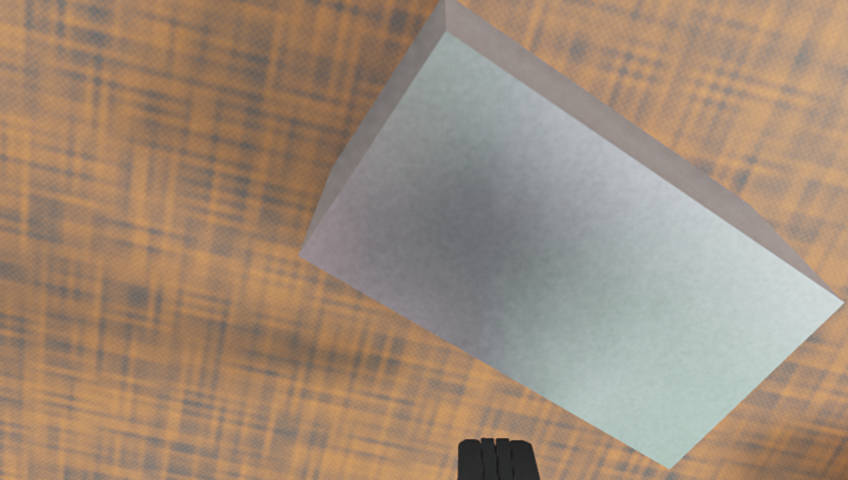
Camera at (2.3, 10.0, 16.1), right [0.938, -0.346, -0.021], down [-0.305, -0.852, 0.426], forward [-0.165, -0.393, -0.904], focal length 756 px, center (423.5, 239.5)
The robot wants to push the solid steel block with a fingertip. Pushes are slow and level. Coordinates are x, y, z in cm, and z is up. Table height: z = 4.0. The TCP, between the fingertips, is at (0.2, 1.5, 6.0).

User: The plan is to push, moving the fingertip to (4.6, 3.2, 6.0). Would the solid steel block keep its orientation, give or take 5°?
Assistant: No

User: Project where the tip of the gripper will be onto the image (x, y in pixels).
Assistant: (740, 294)

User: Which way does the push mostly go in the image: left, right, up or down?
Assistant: right

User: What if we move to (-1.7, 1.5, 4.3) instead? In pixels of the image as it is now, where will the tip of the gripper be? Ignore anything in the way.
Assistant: (397, 419)

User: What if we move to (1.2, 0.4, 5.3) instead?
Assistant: (563, 454)
